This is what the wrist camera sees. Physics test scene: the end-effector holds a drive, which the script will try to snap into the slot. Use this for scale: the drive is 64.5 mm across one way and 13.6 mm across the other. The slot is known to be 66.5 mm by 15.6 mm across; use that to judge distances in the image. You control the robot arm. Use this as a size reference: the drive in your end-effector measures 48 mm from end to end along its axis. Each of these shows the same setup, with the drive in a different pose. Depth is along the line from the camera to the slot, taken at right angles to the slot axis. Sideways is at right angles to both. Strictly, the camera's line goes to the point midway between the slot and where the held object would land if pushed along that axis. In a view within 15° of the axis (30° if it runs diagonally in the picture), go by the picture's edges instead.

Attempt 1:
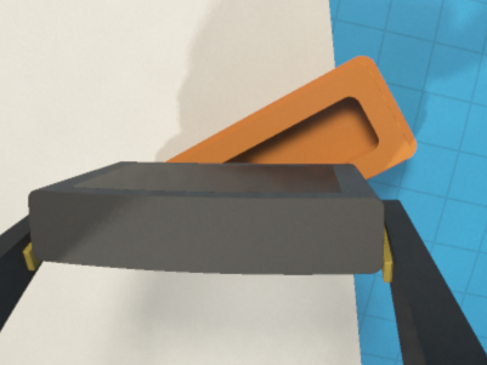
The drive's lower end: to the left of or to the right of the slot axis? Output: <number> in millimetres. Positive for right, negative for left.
-5
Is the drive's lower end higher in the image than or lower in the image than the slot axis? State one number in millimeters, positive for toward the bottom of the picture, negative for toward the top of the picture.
2
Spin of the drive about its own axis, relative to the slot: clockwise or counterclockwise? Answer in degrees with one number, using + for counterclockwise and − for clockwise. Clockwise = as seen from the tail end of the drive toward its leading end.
-28
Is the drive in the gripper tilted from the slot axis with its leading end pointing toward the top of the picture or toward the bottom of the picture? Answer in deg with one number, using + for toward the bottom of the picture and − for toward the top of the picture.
5
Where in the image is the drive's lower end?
(232, 189)
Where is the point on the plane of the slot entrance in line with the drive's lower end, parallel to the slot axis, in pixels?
(238, 184)

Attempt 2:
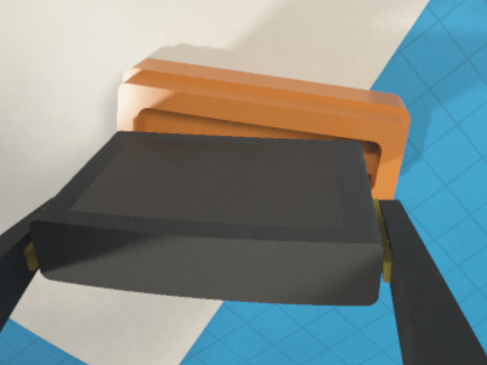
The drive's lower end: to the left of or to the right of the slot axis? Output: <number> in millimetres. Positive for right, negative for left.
-5
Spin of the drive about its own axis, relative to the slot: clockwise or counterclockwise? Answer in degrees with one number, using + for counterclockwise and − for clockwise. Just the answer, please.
6
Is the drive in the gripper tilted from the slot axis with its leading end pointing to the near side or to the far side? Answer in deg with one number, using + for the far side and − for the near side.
0
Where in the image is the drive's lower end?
(234, 160)
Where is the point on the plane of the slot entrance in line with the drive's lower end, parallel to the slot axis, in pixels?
(238, 151)

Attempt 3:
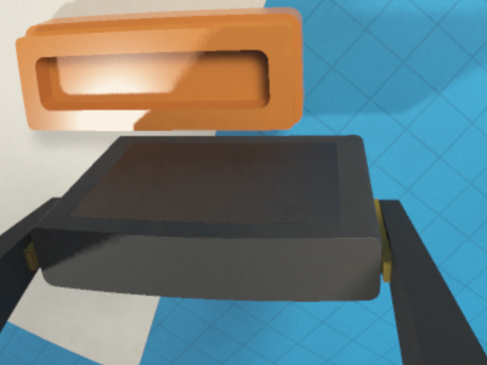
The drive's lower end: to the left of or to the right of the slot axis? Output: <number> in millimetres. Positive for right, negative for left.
25
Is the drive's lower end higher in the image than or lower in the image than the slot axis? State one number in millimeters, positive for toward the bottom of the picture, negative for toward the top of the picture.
19
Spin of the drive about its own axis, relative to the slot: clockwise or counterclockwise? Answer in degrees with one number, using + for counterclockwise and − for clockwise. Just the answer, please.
0
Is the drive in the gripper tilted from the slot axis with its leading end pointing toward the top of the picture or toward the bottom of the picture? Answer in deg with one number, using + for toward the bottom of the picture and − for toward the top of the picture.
0
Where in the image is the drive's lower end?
(236, 160)
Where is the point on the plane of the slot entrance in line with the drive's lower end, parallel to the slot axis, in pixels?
(240, 151)

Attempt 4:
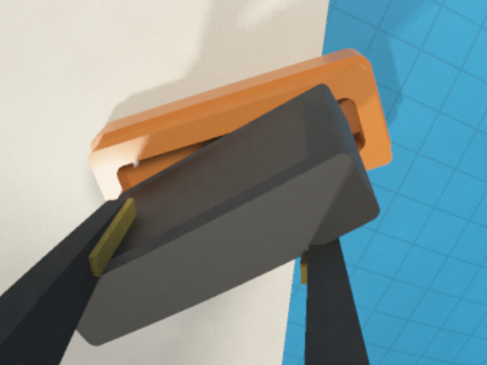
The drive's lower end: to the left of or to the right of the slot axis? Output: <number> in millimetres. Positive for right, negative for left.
-3
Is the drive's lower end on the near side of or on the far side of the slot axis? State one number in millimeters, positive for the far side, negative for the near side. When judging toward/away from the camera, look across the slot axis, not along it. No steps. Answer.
0
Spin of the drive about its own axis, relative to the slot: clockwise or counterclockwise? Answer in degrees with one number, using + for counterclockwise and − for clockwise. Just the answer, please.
13
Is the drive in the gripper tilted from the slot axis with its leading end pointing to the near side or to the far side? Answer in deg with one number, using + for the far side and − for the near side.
-2
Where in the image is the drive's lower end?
(227, 163)
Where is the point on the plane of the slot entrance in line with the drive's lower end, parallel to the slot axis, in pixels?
(227, 160)

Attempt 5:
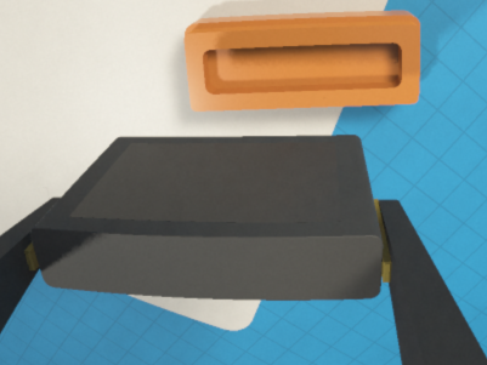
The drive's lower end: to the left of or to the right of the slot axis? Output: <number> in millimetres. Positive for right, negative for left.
-12
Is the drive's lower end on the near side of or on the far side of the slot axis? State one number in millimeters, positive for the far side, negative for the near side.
17
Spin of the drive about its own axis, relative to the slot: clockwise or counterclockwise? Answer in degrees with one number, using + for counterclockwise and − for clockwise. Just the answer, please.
-1
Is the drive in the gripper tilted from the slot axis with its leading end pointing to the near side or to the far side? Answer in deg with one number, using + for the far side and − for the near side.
0
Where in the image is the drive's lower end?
(234, 160)
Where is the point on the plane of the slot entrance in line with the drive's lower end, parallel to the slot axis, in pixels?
(255, 105)

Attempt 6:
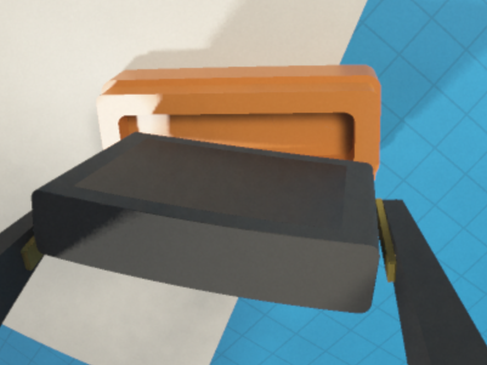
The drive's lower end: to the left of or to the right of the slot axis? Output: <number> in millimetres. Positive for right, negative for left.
6
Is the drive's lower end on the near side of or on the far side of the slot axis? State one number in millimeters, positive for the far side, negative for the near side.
3
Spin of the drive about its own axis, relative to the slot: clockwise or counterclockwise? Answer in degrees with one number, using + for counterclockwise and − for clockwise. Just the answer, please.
-7
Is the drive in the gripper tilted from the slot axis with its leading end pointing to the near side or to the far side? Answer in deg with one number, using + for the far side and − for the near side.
5
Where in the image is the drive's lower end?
(245, 172)
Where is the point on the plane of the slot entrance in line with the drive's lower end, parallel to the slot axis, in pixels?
(250, 155)

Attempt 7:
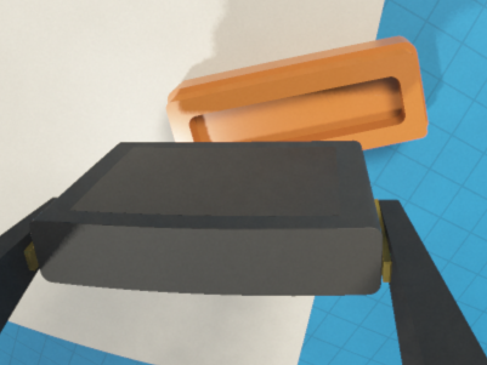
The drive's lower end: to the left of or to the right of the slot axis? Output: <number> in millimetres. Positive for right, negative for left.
-13
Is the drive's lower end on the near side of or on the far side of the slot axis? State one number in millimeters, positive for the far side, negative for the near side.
7
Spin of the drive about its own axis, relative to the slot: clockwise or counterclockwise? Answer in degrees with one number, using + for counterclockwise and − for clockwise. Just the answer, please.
-11
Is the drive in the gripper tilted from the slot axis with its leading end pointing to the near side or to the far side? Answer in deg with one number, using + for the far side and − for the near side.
2
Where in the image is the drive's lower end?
(235, 166)
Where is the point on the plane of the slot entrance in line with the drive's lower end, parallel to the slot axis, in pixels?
(249, 130)
